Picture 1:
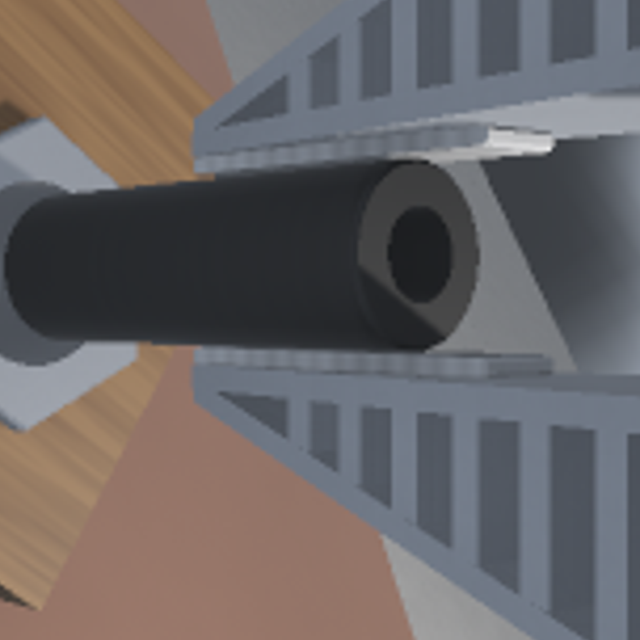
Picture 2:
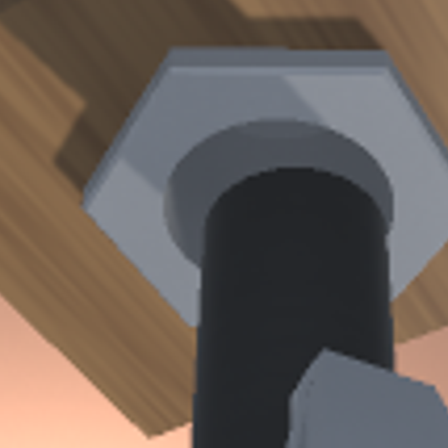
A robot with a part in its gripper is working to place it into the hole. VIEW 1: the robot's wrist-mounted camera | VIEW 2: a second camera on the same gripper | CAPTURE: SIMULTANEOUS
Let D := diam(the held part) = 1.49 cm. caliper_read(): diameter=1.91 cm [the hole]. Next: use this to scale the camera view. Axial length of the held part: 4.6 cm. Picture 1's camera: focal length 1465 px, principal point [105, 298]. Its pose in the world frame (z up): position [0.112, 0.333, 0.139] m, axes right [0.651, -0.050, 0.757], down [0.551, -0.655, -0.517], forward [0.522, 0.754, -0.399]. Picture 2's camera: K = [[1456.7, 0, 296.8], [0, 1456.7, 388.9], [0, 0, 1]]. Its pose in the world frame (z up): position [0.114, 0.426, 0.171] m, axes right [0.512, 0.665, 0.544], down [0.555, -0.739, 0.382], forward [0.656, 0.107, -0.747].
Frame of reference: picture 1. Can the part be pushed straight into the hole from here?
Yes. It's lined up and straight, so push it straight in.
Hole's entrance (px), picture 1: [37, 273]
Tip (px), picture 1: [65, 267]
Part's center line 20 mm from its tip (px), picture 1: [195, 263]
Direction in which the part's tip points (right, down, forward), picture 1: [-0.61, 0.01, 0.79]
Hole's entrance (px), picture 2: [278, 211]
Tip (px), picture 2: [295, 238]
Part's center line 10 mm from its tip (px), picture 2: [295, 327]
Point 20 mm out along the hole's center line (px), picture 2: [276, 394]
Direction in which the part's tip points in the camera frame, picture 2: [0.00, -0.75, 0.66]
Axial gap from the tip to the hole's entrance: 3.2 mm
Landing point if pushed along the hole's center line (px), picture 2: [295, 212]
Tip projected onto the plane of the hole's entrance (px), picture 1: [47, 268]
